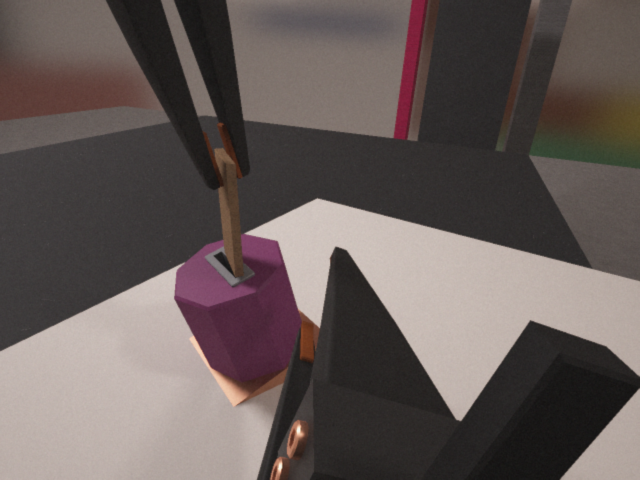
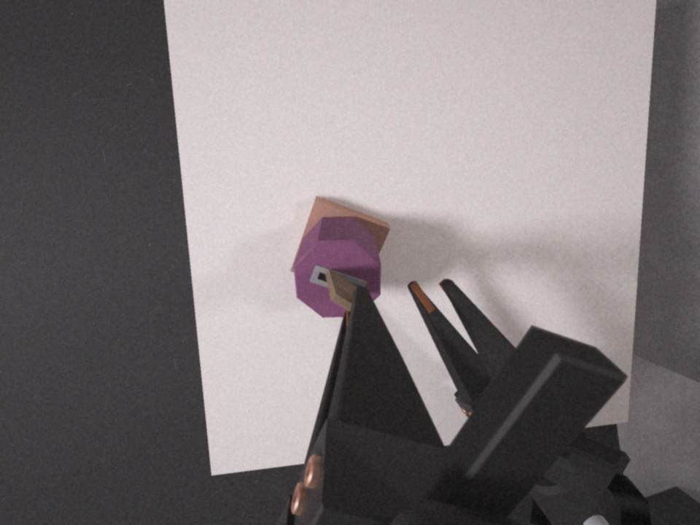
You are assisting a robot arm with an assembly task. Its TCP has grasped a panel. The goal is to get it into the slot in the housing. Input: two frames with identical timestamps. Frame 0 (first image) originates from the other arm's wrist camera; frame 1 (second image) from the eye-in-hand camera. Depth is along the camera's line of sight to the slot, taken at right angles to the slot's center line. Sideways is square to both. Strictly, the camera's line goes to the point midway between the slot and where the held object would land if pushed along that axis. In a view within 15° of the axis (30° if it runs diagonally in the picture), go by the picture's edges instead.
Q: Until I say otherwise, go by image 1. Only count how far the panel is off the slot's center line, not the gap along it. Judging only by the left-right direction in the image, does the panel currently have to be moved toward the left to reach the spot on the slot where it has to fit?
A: Yes
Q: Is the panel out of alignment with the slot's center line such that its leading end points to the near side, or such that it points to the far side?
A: Near side
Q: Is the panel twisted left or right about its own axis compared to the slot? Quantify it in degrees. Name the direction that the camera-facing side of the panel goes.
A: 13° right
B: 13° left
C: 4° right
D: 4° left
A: B
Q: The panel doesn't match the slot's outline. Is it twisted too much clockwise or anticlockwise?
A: clockwise
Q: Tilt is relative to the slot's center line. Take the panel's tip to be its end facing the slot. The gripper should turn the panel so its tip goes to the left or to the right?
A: So the tip goes to the right.
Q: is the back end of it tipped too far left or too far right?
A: right
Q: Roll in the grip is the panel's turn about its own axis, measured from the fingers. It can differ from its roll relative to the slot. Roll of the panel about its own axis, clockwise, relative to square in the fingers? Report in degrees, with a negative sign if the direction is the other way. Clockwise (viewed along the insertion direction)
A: 14
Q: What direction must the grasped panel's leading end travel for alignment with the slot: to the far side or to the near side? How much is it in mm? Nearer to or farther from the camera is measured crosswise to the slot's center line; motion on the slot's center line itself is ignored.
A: 3 mm to the far side
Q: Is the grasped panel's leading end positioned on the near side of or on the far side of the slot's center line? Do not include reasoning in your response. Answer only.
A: Near side
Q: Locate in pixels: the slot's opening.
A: x=228, y=264
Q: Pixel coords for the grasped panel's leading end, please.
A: x=233, y=263
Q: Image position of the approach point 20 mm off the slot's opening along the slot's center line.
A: x=214, y=229
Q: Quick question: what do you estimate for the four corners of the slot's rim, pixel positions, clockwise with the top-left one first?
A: x=213, y=255, x=221, y=251, x=244, y=273, x=235, y=278
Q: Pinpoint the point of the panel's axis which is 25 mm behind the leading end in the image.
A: x=229, y=214
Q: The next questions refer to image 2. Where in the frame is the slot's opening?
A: x=338, y=282
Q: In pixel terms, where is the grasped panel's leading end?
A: x=344, y=282
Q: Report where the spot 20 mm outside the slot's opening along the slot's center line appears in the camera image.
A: x=337, y=298
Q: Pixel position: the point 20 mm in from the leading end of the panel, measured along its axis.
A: x=348, y=291
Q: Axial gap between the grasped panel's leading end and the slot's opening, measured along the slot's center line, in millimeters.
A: 1 mm
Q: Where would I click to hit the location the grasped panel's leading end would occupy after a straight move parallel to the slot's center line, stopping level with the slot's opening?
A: x=344, y=281
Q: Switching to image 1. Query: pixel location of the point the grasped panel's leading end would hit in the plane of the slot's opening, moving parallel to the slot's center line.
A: x=234, y=265
